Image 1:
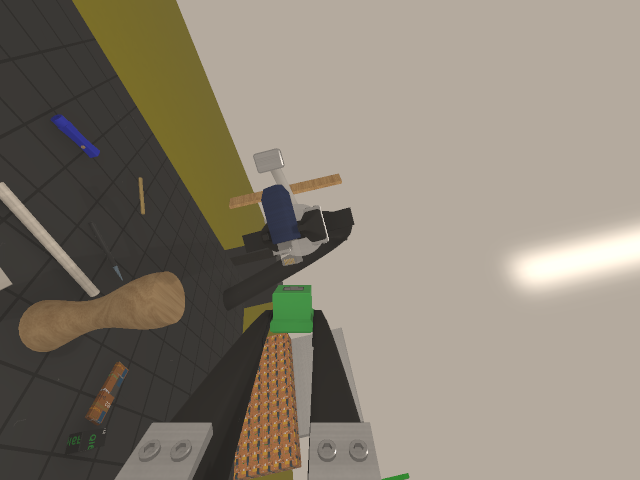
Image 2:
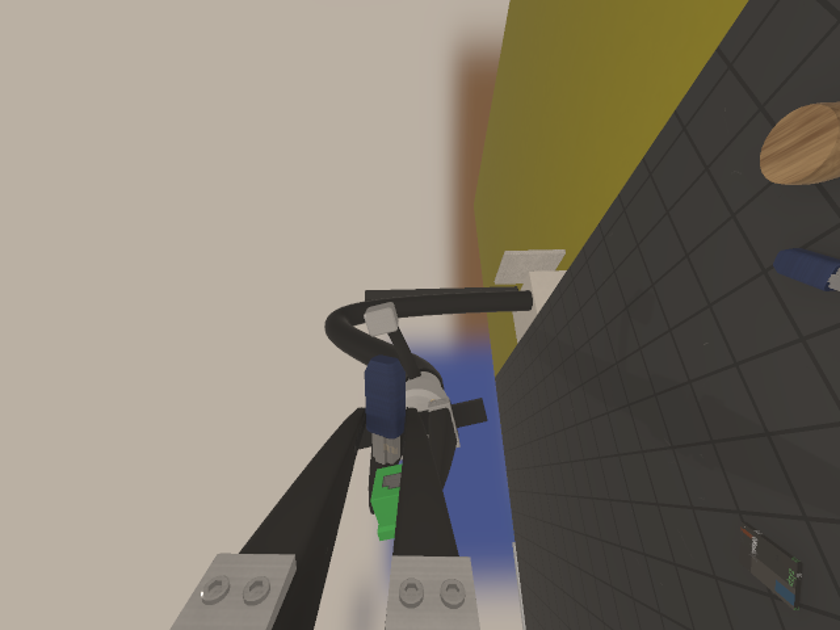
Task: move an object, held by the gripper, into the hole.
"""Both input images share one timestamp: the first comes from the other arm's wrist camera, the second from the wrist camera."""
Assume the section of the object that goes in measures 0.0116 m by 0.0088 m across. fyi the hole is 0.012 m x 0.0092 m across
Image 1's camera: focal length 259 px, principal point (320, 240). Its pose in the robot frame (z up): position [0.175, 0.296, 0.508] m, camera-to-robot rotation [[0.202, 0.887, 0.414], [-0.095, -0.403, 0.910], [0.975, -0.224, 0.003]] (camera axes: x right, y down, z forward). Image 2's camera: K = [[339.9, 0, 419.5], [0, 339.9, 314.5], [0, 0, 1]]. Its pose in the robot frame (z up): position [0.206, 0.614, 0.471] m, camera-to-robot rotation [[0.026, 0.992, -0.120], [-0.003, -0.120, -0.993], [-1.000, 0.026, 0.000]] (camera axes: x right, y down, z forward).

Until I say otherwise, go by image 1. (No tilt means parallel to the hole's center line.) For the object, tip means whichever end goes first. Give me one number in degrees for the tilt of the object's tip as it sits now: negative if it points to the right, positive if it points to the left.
-15°

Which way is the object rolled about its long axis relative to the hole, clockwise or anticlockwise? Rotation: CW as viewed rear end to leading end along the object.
clockwise

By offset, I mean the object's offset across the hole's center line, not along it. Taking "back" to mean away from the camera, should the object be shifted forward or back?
forward

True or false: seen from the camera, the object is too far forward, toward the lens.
False
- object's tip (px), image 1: (293, 263)
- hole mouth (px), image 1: (293, 288)
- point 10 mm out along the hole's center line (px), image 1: (293, 273)
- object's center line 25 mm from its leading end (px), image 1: (283, 225)
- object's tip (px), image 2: (386, 456)
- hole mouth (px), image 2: (394, 479)
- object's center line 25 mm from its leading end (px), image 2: (385, 410)
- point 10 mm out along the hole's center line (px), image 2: (389, 462)
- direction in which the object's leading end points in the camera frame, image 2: [-0.01, 0.97, 0.25]
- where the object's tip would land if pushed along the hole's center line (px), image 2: (395, 483)
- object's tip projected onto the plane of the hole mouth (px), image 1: (293, 287)
